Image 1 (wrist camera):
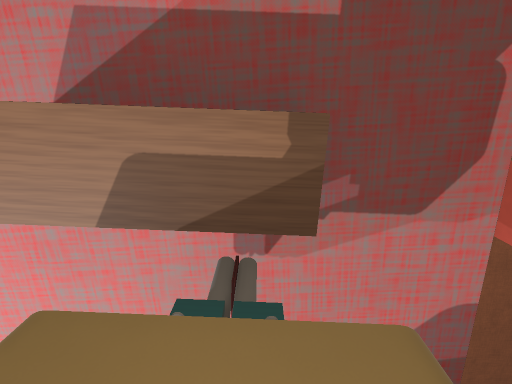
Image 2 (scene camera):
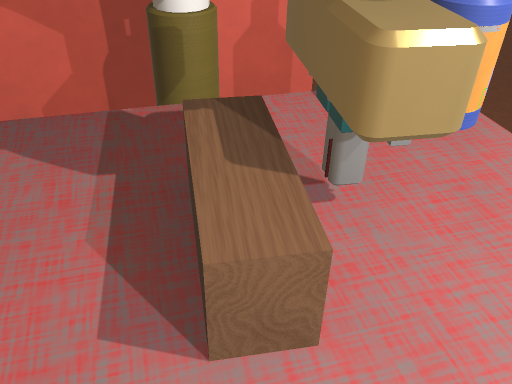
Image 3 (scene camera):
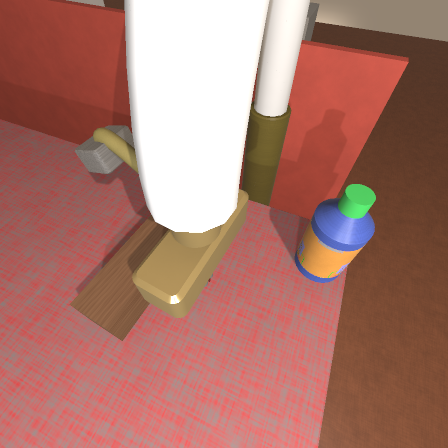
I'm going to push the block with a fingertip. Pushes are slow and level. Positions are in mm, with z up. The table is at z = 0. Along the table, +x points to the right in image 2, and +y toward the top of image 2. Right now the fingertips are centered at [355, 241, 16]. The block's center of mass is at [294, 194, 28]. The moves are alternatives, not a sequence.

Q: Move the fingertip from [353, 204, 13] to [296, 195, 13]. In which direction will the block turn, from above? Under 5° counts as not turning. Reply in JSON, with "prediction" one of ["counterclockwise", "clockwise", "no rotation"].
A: {"prediction": "no rotation"}

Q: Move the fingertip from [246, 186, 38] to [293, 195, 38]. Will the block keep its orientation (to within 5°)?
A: Yes.

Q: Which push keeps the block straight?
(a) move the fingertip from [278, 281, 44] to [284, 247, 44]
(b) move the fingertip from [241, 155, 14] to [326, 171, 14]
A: (a)

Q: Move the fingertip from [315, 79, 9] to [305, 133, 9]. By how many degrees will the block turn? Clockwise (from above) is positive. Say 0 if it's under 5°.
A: 0

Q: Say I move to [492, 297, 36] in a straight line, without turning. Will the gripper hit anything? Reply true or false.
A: true

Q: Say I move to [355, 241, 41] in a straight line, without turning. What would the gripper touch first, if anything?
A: Nothing

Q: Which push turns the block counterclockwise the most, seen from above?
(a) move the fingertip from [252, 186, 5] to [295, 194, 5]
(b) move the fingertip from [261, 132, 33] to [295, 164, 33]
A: (b)

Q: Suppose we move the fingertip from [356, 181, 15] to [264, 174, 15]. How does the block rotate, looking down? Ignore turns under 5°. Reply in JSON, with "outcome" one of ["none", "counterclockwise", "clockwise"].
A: {"outcome": "clockwise"}

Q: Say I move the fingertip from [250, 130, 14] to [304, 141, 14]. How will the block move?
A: It slides, and turns counterclockwise by about 25° (seen from above).

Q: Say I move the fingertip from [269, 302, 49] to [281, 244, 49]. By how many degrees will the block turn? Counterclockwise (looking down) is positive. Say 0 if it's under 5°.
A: 0
